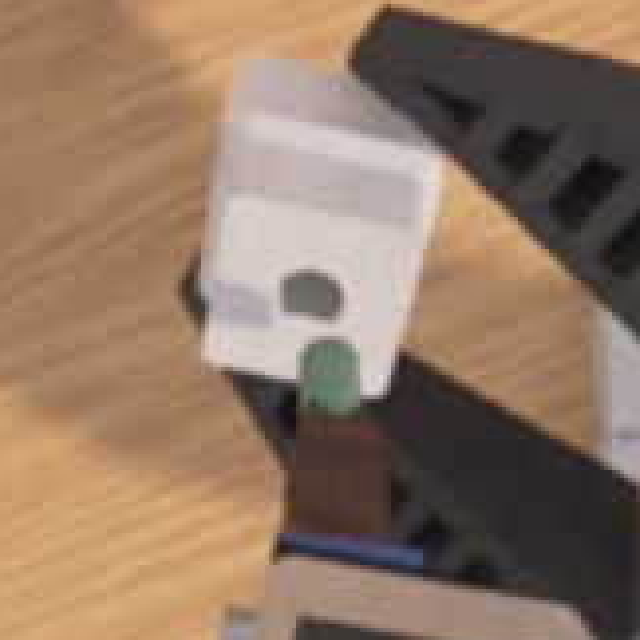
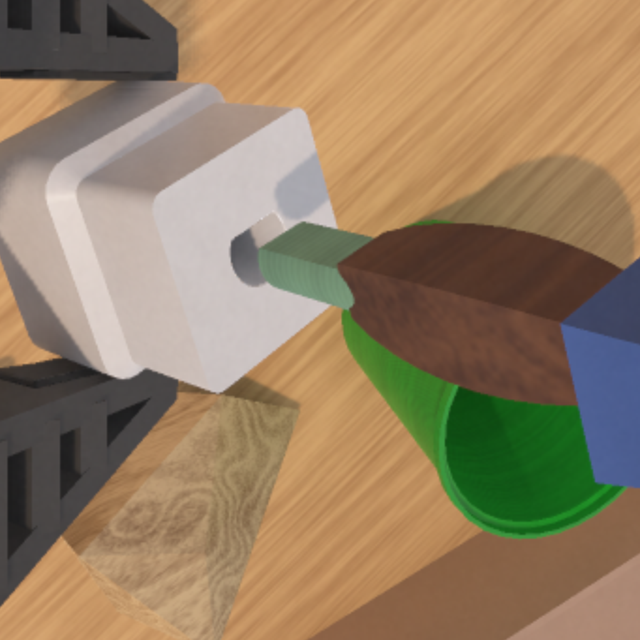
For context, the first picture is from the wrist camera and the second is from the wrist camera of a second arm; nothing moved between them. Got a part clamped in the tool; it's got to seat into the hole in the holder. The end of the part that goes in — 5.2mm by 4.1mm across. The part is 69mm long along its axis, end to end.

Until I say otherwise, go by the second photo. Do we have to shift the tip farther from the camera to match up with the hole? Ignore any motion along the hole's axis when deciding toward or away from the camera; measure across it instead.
Yes
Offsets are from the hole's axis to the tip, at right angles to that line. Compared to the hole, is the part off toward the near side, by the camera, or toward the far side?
Toward the near side, 2.9 mm.
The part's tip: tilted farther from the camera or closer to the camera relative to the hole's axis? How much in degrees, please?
Farther, 4°
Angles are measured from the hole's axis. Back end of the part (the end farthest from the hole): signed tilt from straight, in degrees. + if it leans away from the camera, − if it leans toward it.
-4°
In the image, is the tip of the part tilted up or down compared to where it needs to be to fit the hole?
up
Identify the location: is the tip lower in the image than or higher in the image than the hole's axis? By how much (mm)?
0.0 mm
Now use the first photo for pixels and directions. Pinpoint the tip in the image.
[329, 359]
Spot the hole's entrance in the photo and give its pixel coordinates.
[309, 300]
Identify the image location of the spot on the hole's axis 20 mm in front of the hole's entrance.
[294, 441]
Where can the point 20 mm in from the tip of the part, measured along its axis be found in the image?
[335, 514]
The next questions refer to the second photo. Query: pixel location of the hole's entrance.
[259, 247]
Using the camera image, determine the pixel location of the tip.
[284, 252]
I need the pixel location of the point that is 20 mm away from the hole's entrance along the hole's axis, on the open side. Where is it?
[479, 292]
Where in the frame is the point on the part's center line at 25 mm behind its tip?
[589, 333]
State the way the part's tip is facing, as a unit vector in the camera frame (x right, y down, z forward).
[-0.59, -0.07, 0.80]
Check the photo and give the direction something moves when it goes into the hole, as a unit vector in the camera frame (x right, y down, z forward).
[-0.66, -0.05, 0.75]
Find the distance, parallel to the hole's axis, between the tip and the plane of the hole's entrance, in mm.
5.5 mm
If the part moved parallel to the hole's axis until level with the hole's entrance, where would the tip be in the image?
[232, 241]
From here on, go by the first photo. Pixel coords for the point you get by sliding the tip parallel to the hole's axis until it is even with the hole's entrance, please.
[332, 323]
